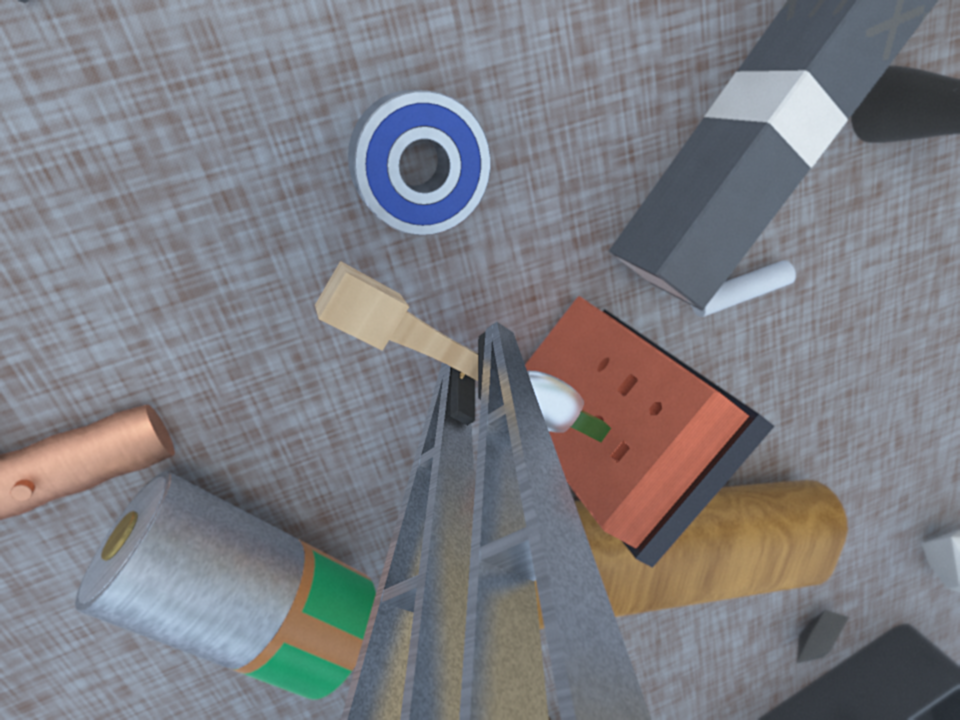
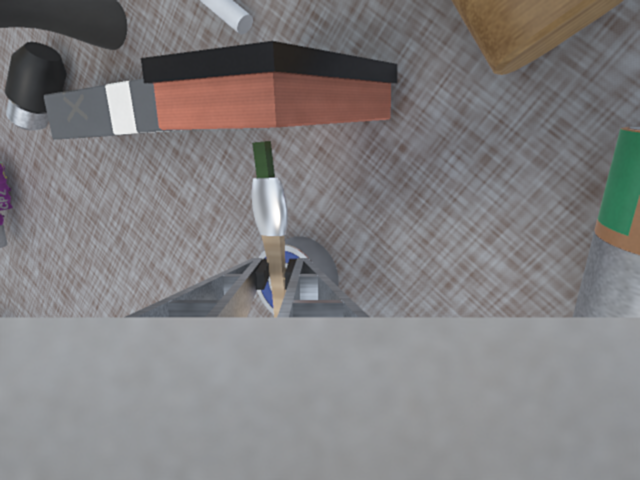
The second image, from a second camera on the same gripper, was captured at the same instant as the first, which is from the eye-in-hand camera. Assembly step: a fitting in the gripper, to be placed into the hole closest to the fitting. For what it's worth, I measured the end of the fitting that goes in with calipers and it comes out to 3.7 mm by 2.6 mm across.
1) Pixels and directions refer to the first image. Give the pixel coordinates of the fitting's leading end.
(603,432)
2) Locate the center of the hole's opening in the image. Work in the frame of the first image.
(620,451)
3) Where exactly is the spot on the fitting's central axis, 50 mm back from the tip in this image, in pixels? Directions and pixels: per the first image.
(396,324)
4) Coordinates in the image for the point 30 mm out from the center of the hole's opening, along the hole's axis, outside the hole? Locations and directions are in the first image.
(512,383)
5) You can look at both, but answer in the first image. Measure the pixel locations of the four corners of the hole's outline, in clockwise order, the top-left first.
(622,440), (629,448), (617,463), (610,455)
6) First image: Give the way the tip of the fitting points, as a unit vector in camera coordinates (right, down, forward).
[0.79, 0.42, 0.45]
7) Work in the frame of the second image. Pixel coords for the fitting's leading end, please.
(261,141)
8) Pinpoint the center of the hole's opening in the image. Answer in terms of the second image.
(254,126)
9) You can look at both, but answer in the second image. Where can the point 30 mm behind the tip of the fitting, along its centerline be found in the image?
(276,261)
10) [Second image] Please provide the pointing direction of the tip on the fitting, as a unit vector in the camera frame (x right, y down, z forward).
[-0.10, -0.97, -0.23]
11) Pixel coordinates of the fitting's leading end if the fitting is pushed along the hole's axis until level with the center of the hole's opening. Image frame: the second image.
(260,126)
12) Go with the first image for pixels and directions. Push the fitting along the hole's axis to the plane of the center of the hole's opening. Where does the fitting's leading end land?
(614,439)
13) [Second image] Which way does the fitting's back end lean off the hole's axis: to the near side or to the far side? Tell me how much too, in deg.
near side, 3 degrees
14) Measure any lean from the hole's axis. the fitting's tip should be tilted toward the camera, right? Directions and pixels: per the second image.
yes
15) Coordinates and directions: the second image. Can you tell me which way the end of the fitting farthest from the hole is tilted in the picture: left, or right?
Right
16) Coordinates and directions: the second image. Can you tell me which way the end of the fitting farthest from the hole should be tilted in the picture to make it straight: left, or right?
Left
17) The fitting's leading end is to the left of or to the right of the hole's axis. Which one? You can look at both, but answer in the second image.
right
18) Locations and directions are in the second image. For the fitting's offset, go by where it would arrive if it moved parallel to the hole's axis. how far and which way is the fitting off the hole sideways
1.4 mm right
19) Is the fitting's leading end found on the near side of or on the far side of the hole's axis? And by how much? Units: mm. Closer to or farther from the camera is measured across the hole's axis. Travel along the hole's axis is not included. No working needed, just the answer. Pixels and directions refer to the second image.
far side, 3.3 mm
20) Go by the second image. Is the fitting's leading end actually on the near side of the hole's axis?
no
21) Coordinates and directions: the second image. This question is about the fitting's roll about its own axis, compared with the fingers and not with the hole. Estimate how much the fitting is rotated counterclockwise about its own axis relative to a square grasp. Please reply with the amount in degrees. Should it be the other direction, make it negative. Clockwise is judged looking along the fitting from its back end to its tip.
32
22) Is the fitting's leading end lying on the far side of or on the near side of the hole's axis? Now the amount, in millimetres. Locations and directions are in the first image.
far side, 3.2 mm
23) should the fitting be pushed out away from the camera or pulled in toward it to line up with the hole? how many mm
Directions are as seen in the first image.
pulled in toward the camera, 3.2 mm
